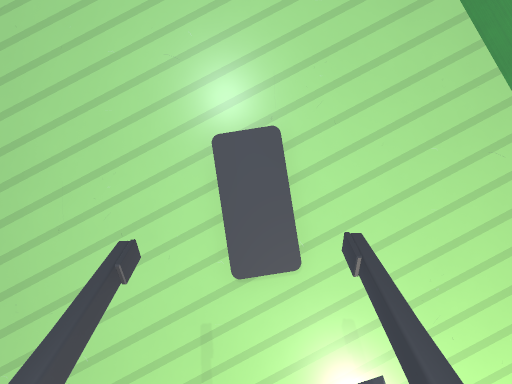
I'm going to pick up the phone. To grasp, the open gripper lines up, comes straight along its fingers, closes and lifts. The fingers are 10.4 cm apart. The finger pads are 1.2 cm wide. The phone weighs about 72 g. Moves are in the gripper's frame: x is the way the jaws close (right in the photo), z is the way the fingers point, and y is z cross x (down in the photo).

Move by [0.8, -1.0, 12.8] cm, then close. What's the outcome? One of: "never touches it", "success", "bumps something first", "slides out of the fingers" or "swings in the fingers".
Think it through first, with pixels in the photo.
Open fingertips: [197, 147] and [311, 143]
Their height above the table: 3.3 cm
Way in: clear.
Between the pads: nothing. They close 2.5 cm short of it.
Answer: never touches it

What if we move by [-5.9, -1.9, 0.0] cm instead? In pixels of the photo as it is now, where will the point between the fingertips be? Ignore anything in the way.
[114, 218]

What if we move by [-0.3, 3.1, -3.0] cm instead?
[234, 339]

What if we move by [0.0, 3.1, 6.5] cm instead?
[246, 222]

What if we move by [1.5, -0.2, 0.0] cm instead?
[270, 239]
